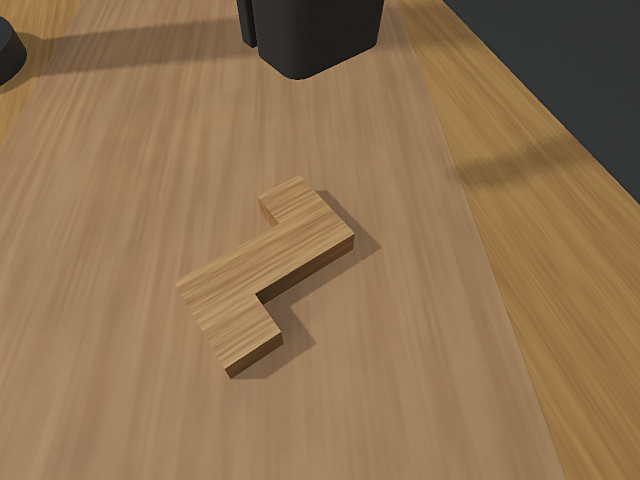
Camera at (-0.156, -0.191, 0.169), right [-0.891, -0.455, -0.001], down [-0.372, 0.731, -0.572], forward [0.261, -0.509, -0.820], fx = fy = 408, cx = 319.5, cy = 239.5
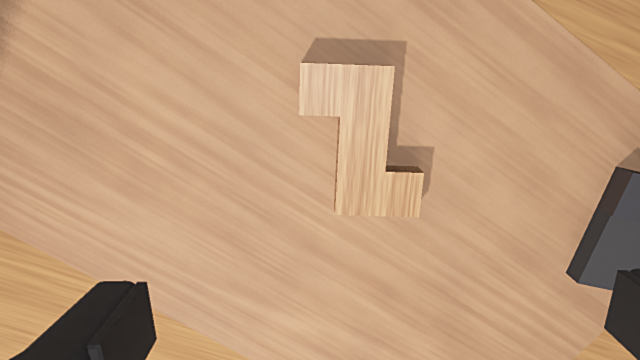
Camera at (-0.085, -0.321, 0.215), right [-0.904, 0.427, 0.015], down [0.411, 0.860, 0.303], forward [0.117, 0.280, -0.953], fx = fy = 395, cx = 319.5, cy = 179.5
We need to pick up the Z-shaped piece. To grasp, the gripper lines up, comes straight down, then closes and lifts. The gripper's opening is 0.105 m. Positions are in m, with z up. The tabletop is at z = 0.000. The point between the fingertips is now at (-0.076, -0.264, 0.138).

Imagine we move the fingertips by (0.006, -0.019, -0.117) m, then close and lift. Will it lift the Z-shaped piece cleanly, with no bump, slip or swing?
No.

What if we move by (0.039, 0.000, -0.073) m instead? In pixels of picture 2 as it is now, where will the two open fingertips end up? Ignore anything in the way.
(141, 236) and (392, 230)
